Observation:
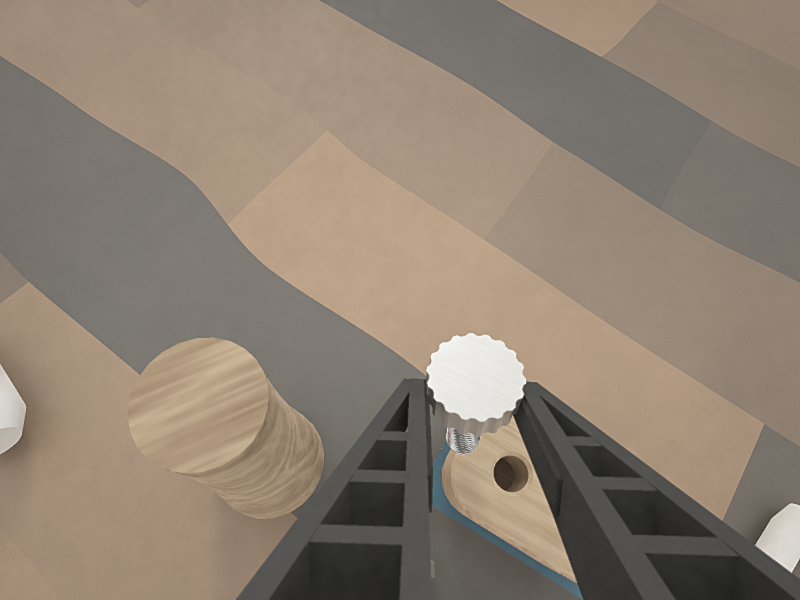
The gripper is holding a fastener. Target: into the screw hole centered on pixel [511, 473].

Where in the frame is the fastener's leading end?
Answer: (462,439)
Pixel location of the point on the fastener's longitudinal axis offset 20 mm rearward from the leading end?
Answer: (470,403)
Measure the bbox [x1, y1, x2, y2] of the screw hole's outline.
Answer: [494, 455, 529, 492]
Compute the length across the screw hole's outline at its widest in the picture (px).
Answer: 38
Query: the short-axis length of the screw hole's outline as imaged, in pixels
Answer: 34
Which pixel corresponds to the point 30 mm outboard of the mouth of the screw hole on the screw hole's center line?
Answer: (542,470)
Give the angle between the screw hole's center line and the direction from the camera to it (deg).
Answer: 12
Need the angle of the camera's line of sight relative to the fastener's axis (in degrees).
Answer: 22
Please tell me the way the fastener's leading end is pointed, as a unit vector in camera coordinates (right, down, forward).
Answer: [0.01, 0.59, 0.80]
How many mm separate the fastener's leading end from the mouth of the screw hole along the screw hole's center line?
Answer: Unclear when looking along the axis: roughly 0 to 10 mm. A side view would help.
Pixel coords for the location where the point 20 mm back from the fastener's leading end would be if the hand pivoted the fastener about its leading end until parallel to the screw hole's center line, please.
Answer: (473,431)
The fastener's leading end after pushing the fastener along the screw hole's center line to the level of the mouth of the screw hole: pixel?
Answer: (459,441)
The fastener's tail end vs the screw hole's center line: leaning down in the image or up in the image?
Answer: up
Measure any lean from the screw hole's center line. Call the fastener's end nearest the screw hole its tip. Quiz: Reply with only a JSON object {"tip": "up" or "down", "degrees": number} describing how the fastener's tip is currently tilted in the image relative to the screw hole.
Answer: {"tip": "down", "degrees": 17}
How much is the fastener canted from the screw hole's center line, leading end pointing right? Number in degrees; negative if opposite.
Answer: 1
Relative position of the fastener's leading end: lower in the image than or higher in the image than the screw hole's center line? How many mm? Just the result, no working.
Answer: 7.7 mm higher
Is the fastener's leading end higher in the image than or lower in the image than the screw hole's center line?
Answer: higher
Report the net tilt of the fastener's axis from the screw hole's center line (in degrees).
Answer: 17
